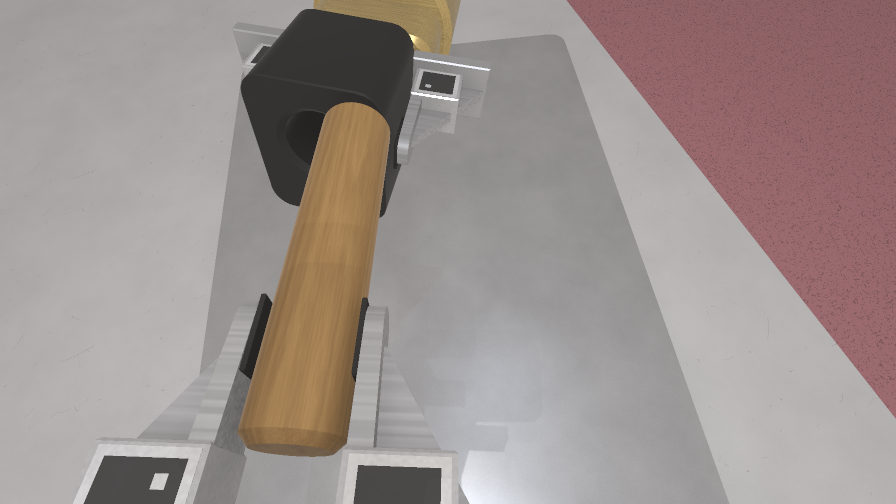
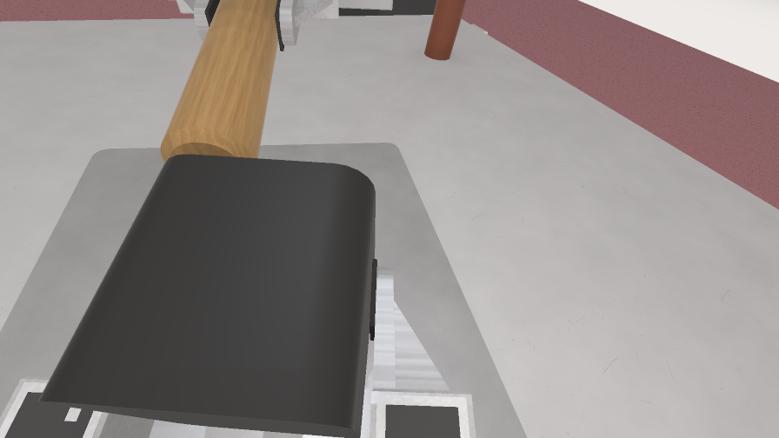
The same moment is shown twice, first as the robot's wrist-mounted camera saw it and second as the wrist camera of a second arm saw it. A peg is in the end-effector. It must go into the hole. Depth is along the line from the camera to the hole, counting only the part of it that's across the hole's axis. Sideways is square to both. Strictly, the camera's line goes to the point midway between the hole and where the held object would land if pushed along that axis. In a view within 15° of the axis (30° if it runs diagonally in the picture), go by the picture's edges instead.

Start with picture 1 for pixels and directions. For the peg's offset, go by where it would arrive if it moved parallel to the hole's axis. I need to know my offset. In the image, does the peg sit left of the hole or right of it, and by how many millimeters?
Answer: Right of it, 7 mm
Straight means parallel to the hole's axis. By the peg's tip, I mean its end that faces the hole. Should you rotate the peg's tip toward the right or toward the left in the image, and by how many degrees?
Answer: Toward the right, 9°
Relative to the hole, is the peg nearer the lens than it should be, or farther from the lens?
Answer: Nearer
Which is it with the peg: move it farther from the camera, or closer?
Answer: Move it farther from the camera, 17 mm.
